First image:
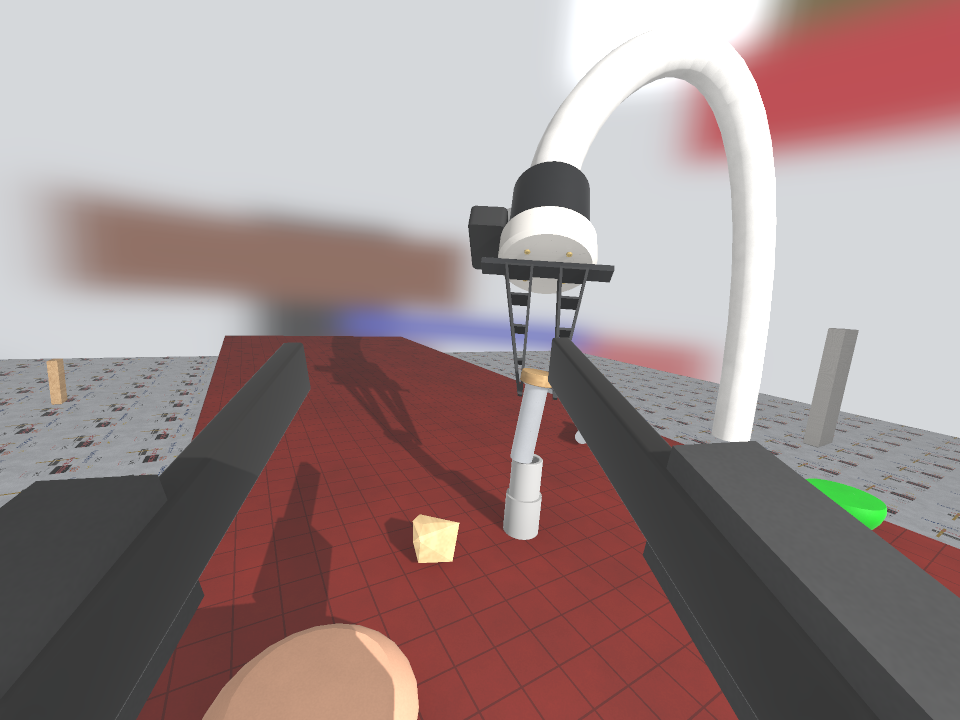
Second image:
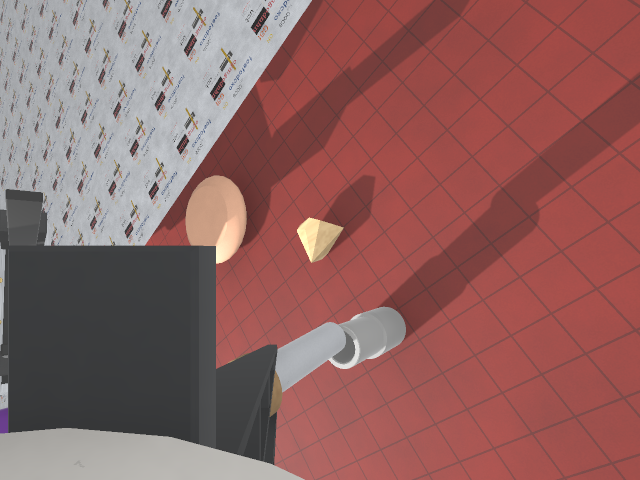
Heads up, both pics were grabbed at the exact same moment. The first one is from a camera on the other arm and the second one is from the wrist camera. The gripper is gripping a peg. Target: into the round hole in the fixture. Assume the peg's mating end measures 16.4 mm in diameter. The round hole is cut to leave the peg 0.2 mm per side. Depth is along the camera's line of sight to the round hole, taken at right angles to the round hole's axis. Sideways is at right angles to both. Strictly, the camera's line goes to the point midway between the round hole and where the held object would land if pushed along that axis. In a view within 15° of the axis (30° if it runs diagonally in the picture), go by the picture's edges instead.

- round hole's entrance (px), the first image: [527, 458]
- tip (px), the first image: [521, 458]
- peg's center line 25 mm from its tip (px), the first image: [528, 426]
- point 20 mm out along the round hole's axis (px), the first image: [530, 433]
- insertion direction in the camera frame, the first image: [-0.07, 0.98, 0.17]
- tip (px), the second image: [332, 337]
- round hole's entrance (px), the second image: [340, 347]
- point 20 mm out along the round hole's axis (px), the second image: [319, 356]
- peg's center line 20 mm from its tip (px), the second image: [311, 350]
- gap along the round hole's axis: 1.1 mm
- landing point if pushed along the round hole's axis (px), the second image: [333, 336]
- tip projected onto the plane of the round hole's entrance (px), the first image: [520, 459]
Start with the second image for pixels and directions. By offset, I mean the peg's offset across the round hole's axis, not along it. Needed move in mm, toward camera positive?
1.8 mm
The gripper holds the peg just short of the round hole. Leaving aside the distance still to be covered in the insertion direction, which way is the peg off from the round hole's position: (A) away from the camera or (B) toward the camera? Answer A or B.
A
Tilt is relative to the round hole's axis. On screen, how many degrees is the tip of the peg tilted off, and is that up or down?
6.5°, up
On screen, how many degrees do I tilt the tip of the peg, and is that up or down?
6.5°, down
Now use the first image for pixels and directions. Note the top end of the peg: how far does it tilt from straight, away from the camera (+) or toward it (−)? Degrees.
1.9°
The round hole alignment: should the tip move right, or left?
right
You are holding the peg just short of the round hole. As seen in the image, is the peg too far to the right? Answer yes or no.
No
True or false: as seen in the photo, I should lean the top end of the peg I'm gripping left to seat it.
True
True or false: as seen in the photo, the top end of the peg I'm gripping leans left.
False
